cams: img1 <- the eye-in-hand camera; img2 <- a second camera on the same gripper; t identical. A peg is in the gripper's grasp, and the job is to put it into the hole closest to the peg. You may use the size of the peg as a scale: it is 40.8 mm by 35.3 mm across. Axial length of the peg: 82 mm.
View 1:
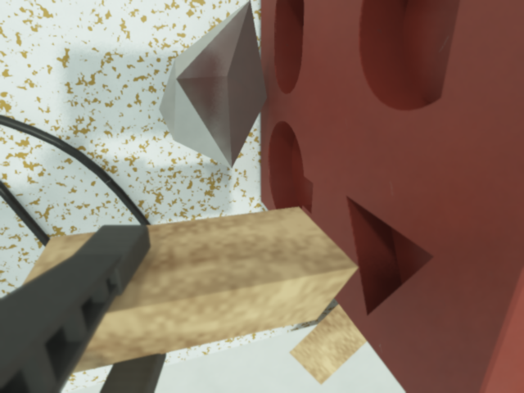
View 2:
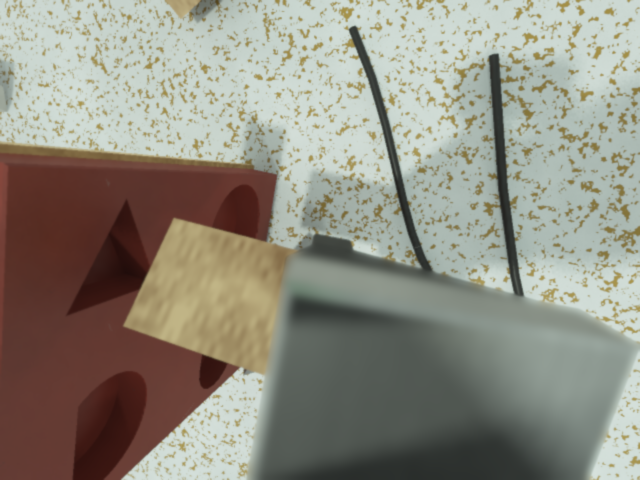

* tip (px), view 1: (320, 263)
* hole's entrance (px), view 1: (376, 254)
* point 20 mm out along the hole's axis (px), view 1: (323, 264)
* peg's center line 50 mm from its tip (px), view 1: (163, 290)
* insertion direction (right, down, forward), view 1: [0.96, -0.11, 0.26]
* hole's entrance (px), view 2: (120, 265)
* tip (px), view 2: (166, 278)
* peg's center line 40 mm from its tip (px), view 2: (262, 308)
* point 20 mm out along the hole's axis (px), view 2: (163, 278)
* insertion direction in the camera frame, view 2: [-0.94, -0.24, 0.24]
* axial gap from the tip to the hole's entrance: 20.7 mm
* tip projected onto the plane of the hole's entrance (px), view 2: (121, 265)
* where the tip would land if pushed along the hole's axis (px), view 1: (375, 253)
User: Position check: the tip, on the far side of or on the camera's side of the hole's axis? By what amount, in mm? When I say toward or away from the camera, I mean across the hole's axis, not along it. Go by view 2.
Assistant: far side, 0.7 mm
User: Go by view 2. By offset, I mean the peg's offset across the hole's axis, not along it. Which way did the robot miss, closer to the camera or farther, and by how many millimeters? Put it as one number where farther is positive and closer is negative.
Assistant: +0.7 mm
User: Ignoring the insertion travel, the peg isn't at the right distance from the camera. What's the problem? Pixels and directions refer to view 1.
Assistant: It's too far from the camera.
